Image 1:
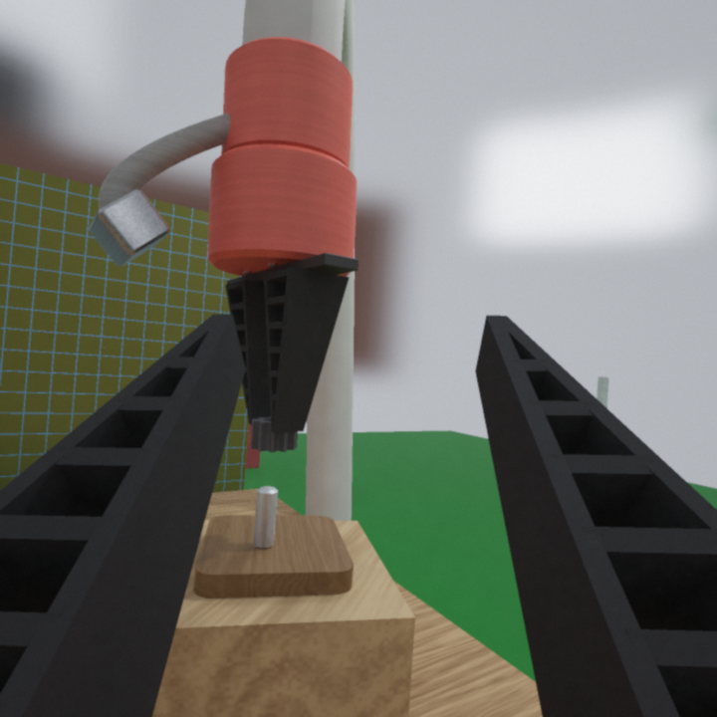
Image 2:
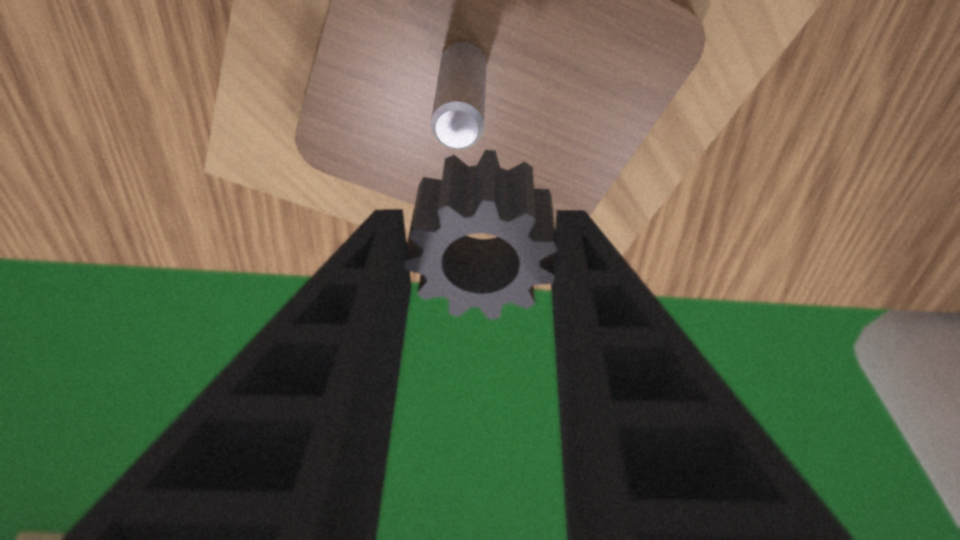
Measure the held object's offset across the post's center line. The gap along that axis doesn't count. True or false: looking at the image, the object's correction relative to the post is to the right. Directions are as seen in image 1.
False

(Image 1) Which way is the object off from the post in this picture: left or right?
right

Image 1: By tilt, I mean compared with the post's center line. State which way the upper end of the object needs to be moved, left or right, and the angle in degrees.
Right, 2 degrees

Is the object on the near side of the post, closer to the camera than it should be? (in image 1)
No
